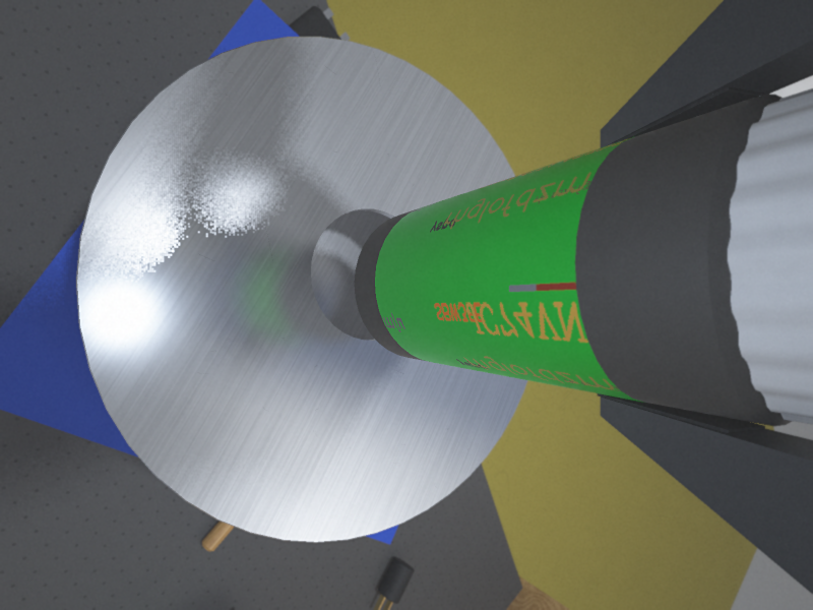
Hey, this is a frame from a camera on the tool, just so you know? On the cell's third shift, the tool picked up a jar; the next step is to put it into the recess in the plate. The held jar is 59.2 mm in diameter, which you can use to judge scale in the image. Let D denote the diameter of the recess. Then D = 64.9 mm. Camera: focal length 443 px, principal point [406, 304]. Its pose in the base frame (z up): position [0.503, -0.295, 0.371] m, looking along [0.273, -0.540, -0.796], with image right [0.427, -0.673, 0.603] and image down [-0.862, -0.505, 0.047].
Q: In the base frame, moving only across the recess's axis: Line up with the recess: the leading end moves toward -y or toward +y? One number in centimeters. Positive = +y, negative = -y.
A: 0.21
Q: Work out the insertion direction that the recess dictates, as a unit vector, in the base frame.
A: [0.00, -0.10, -1.00]
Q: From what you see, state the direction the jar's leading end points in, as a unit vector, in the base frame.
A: [0.00, -0.10, -1.00]
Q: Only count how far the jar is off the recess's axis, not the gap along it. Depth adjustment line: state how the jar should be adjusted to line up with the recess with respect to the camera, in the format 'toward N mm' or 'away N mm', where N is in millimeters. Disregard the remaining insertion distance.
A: away 2.6 mm
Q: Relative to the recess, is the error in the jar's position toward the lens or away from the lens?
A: Toward the lens
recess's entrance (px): [373, 274]
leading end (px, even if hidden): [417, 286]
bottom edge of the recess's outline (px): [380, 339]
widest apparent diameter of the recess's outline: 132 px
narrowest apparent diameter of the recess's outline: 116 px
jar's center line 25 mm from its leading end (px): [455, 283]
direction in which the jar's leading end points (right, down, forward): [-0.53, 0.00, 0.85]
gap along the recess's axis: 4.12 cm
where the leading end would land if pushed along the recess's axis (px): [370, 289]
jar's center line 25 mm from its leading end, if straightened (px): [455, 283]
